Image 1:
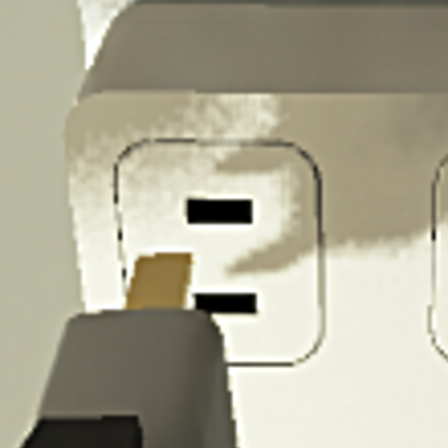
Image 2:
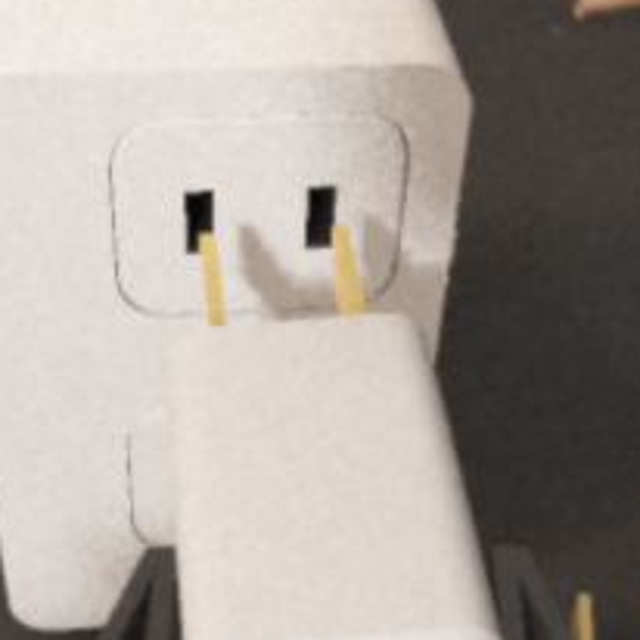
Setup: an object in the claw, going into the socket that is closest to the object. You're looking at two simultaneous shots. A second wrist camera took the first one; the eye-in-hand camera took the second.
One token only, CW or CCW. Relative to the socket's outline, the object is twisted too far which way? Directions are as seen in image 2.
CCW
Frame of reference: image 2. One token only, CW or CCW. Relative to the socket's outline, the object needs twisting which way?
CW
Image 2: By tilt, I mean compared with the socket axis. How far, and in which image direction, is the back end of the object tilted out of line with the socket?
1.7° to the left
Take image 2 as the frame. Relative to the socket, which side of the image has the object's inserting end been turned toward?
Right
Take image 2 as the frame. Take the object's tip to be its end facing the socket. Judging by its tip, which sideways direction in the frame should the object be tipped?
Left
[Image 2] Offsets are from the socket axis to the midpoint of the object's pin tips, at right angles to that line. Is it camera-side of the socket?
Yes.
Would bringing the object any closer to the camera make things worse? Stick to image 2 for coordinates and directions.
Yes
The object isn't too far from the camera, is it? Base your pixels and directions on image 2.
No, it isn't.
